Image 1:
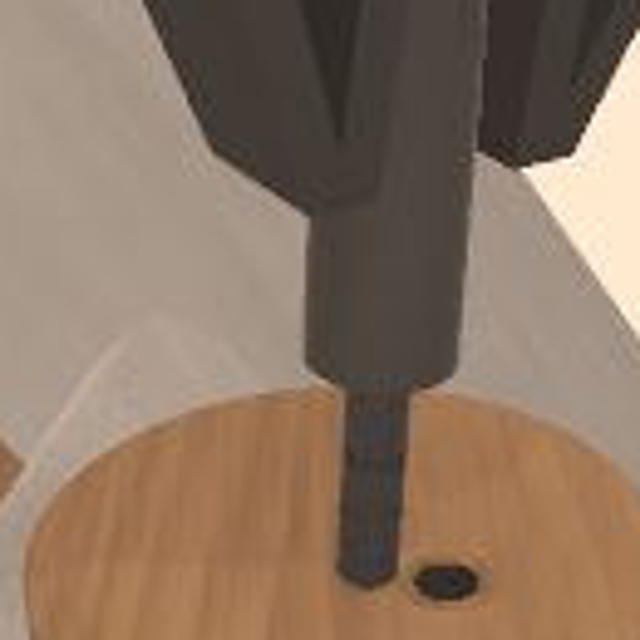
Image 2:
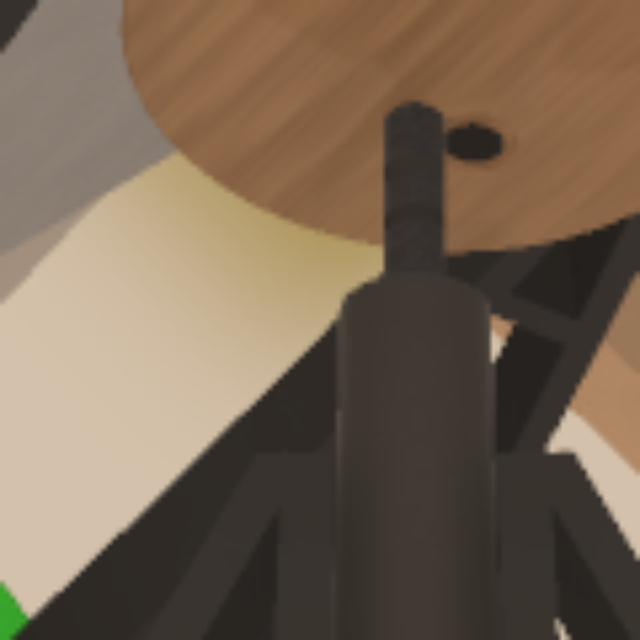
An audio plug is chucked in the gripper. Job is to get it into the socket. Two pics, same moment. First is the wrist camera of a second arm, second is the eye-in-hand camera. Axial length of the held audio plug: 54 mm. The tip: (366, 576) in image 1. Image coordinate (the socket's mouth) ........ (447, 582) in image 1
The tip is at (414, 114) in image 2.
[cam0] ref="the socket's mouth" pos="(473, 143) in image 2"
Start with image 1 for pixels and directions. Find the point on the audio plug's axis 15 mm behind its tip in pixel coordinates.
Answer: (381, 338)

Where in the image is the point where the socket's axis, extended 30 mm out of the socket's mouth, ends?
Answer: (444, 66)

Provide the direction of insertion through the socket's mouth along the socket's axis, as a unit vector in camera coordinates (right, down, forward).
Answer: [0.03, 0.93, 0.37]

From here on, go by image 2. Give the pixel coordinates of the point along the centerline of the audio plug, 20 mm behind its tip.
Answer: (415, 405)

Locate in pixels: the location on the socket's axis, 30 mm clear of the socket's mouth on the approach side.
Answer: (457, 577)

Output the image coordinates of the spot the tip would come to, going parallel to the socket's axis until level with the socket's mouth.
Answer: (414, 111)

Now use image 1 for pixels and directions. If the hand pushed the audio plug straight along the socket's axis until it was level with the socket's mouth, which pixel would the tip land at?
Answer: (366, 580)

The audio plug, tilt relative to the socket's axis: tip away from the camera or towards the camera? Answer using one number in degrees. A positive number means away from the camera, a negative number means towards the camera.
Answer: 1

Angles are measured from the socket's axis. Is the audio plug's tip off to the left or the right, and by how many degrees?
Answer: The left, 4°
